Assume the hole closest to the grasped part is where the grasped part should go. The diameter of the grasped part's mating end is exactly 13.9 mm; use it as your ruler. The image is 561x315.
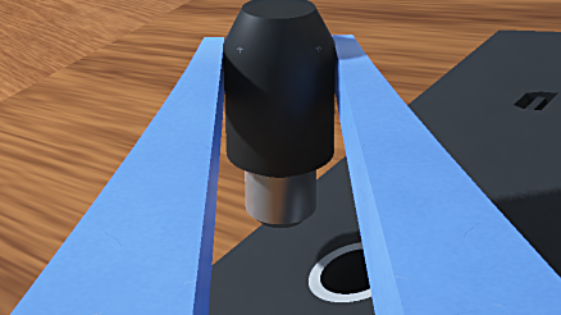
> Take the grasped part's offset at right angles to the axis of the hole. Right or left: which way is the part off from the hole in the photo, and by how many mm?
Left, 11 mm

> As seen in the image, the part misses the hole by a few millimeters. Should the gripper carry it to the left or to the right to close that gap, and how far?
To the right, 11 mm

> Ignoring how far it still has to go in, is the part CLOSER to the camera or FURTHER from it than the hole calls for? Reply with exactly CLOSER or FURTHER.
FURTHER

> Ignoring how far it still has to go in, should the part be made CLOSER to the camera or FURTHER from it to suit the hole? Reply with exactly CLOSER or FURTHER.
CLOSER

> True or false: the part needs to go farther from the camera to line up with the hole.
False

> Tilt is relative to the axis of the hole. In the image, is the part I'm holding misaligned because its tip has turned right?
No
